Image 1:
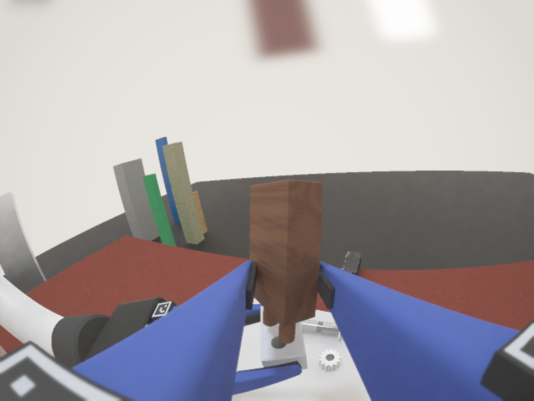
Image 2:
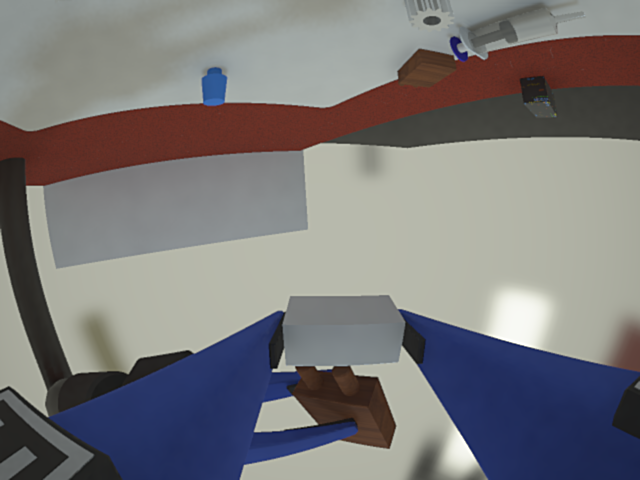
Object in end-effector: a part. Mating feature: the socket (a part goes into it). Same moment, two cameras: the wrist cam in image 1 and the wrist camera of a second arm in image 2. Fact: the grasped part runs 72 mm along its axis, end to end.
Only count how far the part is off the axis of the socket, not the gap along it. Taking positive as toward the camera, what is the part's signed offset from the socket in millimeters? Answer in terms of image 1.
+6.7 mm

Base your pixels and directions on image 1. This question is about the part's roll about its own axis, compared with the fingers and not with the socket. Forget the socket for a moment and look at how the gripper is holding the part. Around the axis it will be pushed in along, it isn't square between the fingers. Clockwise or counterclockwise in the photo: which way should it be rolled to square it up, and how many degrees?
clockwise, 26 degrees

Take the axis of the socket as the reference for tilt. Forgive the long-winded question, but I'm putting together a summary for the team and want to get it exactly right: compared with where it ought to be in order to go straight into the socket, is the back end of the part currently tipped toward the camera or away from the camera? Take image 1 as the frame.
Away

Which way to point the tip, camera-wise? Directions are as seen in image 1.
Away from the camera.

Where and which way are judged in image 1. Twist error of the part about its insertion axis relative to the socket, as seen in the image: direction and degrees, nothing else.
counterclockwise 26°

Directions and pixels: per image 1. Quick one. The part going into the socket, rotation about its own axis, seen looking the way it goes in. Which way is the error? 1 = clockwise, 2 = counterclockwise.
2

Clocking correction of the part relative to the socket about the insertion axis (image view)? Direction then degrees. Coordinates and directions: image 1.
CW 26 deg

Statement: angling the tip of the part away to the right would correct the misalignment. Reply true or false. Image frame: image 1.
true

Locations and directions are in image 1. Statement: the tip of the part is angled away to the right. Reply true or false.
false
